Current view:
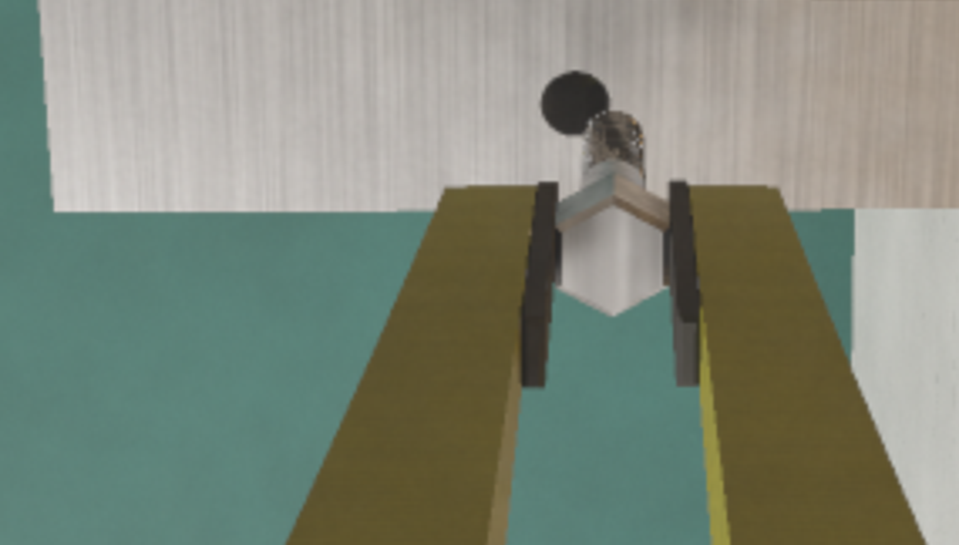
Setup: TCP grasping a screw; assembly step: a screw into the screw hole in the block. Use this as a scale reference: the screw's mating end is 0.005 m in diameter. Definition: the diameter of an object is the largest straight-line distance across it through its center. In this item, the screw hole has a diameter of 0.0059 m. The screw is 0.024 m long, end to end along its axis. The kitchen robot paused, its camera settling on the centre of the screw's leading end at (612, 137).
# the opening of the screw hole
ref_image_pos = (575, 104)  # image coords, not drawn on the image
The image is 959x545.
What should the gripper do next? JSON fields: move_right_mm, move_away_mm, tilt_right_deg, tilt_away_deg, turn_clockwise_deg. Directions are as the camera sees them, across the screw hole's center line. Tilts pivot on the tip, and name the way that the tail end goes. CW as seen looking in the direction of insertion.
{"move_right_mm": -3.2, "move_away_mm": 0.4, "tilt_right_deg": 0, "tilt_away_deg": 0, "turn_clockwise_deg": 0}
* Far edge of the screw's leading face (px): (611, 166)
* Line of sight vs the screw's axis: 20.0 deg
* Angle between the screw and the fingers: 0.2 deg
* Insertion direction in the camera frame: [-0.11, -0.26, 0.96]
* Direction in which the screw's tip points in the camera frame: [-0.12, -0.26, 0.96]
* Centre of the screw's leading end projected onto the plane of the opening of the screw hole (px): (613, 101)
